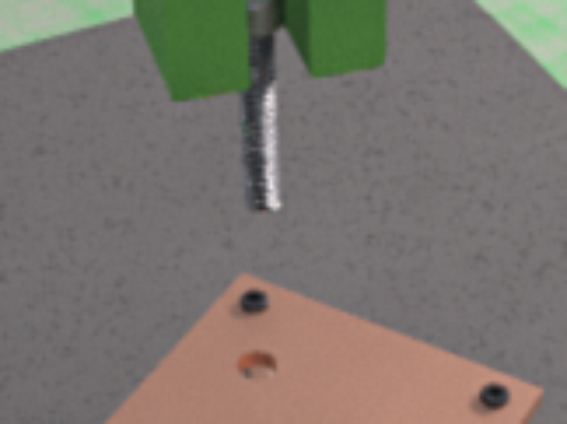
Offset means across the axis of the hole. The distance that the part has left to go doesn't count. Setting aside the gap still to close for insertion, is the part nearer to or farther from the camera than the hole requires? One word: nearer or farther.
farther
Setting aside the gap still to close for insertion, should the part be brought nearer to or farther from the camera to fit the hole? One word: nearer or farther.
nearer
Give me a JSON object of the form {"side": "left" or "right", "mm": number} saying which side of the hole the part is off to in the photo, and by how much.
{"side": "right", "mm": 1.8}
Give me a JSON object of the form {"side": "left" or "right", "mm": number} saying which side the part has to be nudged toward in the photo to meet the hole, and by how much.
{"side": "left", "mm": 1.8}
